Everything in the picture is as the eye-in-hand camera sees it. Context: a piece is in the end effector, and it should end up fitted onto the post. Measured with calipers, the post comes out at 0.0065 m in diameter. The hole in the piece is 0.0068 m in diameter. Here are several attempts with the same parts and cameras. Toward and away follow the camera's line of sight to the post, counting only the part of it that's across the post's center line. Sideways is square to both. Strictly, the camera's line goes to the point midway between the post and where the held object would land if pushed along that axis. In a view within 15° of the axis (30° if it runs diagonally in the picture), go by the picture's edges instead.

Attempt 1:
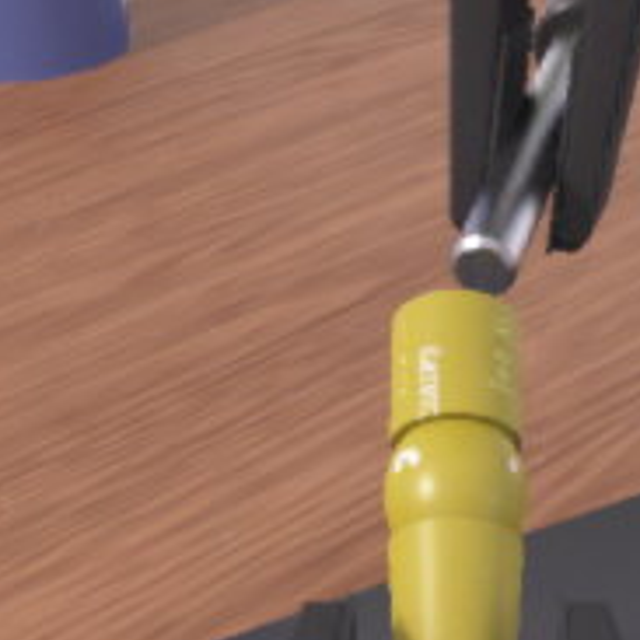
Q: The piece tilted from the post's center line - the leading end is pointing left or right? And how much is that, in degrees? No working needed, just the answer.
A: 20° left

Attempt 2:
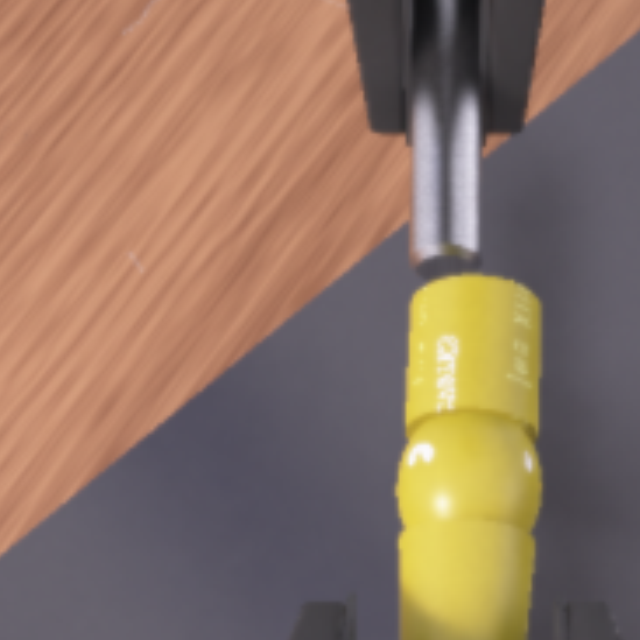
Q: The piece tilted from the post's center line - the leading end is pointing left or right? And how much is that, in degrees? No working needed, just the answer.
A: 2° right

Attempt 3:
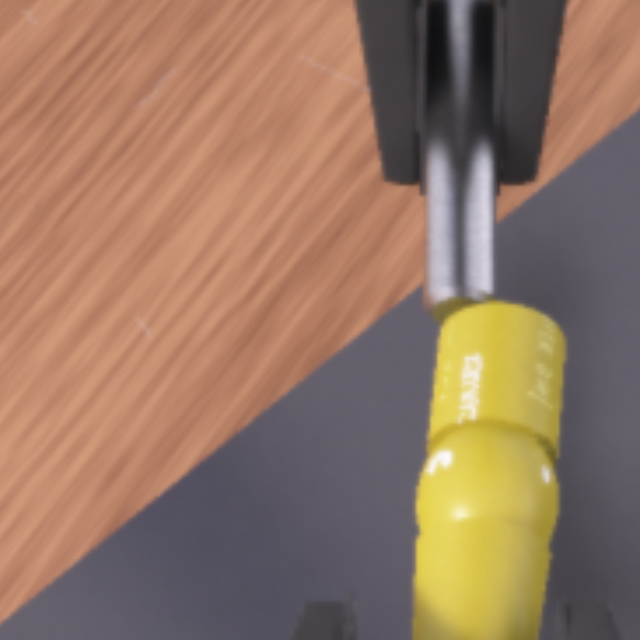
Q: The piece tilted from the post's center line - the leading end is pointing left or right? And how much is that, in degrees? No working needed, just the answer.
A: 5° right

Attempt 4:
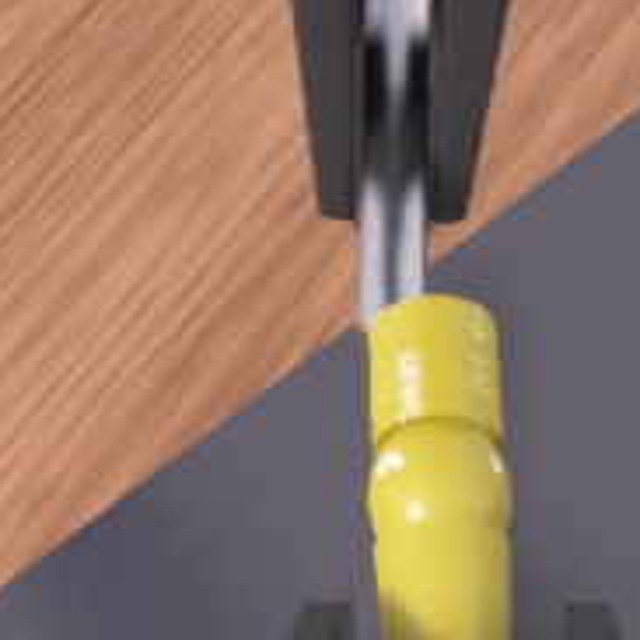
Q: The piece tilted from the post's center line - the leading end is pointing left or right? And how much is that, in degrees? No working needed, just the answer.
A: 2° left

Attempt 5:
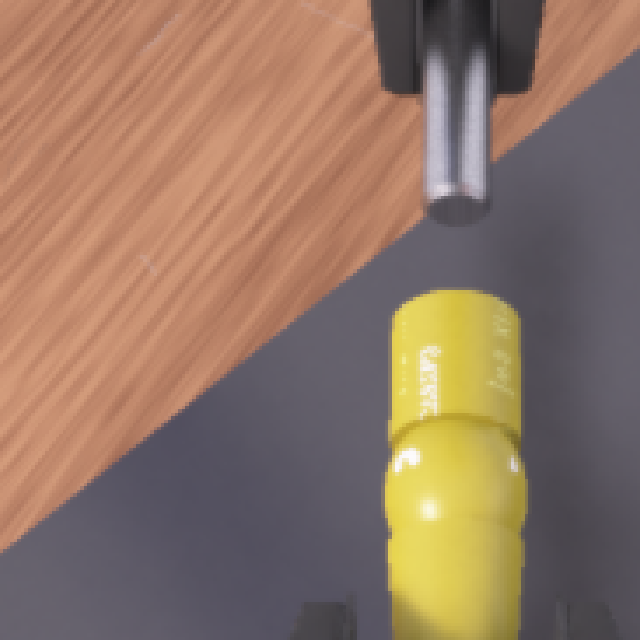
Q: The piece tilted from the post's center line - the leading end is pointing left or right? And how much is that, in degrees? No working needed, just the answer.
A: 0°

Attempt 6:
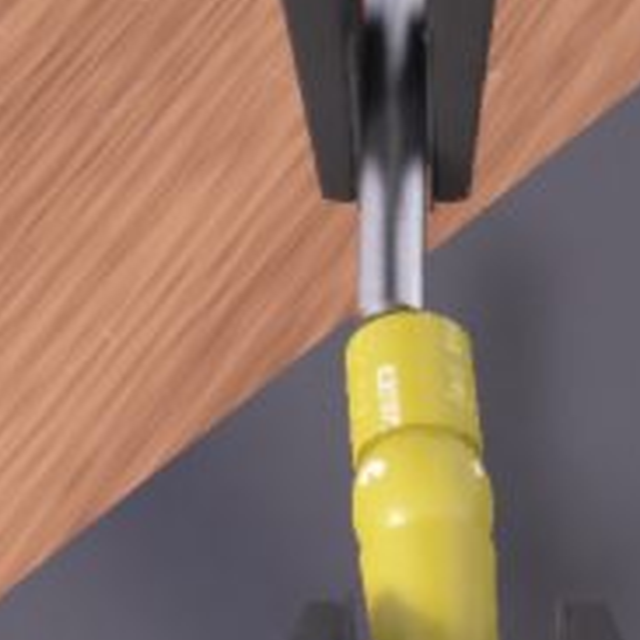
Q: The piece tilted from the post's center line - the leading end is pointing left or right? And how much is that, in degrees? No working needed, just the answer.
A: 5° left

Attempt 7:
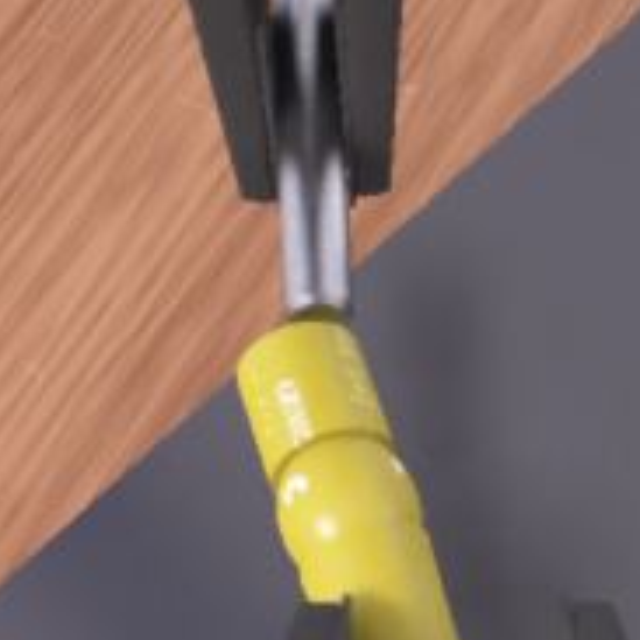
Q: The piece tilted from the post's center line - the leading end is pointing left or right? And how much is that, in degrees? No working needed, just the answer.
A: 13° left

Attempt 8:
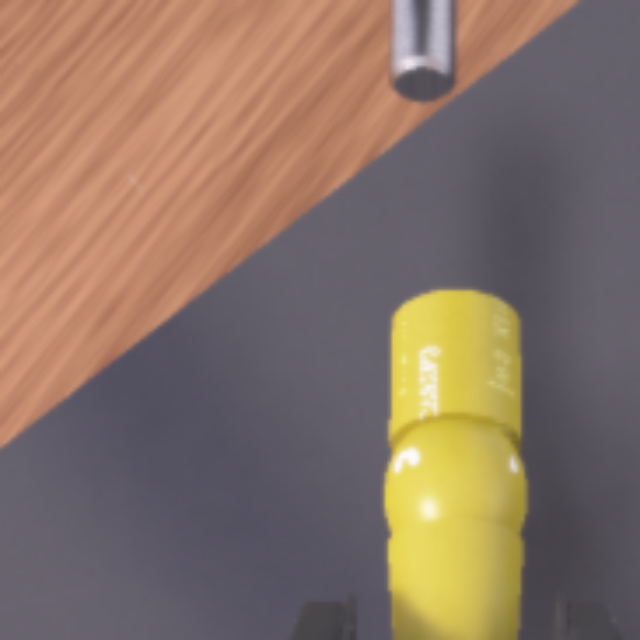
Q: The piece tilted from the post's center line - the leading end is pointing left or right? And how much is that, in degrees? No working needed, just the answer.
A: 0°
